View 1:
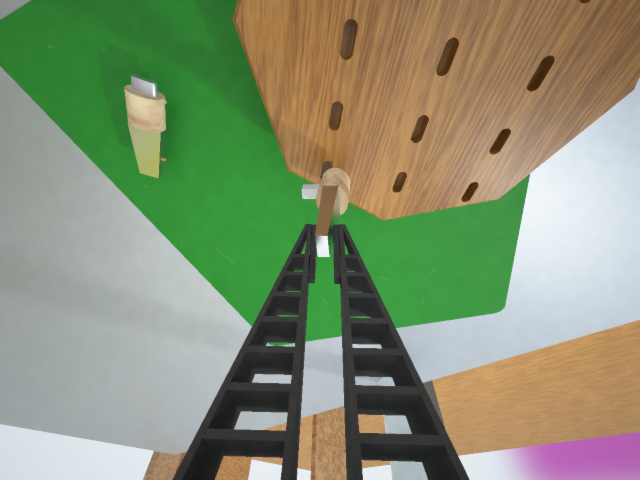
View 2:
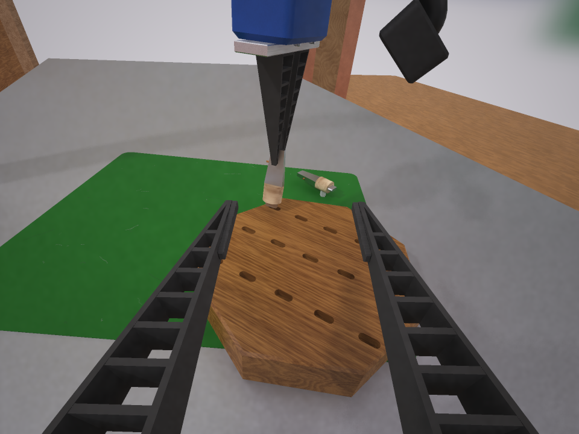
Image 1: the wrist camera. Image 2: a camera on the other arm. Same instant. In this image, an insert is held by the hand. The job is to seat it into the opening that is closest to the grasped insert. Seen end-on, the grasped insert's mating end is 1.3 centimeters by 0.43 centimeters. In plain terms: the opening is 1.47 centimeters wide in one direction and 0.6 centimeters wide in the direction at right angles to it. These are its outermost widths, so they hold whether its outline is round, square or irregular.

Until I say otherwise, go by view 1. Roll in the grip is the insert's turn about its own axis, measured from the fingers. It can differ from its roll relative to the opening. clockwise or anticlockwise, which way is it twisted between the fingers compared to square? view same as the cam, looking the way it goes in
anticlockwise
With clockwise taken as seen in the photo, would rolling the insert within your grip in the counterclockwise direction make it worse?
Yes
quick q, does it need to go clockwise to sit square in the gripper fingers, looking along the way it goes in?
yes
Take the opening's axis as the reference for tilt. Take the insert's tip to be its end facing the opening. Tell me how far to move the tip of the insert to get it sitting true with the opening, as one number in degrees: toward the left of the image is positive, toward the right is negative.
7°
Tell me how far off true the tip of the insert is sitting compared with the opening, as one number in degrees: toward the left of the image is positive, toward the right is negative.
-7°
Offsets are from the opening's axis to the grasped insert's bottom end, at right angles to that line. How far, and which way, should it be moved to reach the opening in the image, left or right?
6.2 mm left
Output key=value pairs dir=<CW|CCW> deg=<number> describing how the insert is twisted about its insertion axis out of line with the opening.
dir=CCW deg=14
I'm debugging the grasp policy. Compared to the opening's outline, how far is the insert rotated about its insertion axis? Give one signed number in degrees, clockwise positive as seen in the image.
-14°
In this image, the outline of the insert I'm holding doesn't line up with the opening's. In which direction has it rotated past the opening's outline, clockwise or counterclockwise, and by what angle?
Counterclockwise, 14°.
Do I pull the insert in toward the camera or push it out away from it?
Pull it in toward the camera, 1.1 mm.
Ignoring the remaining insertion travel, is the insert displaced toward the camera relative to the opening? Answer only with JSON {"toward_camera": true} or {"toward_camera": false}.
{"toward_camera": false}
